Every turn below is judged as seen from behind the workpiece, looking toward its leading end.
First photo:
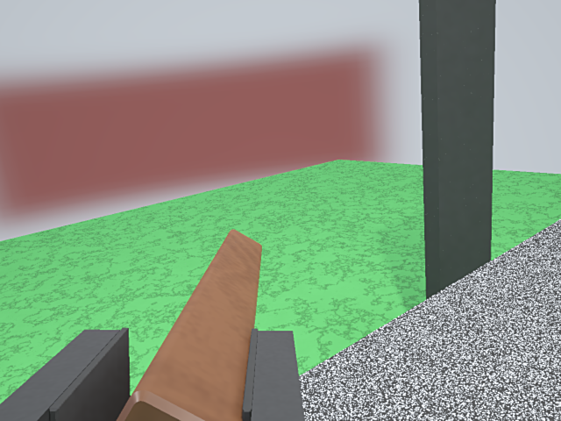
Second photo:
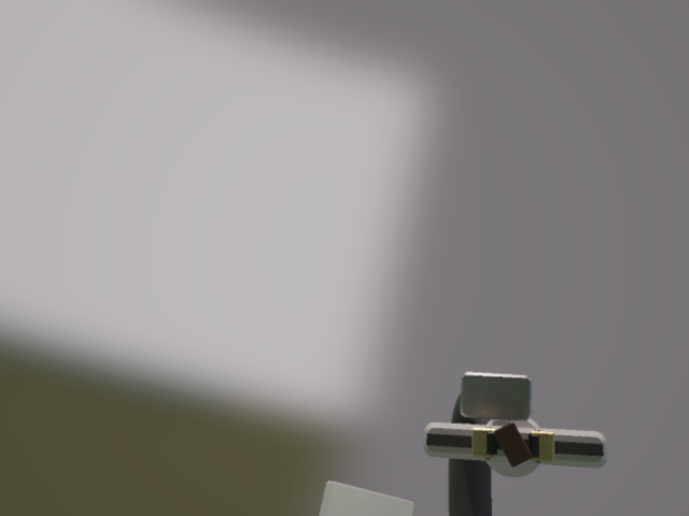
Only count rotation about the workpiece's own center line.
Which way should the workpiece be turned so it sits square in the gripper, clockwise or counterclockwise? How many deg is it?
Counterclockwise, 29 degrees
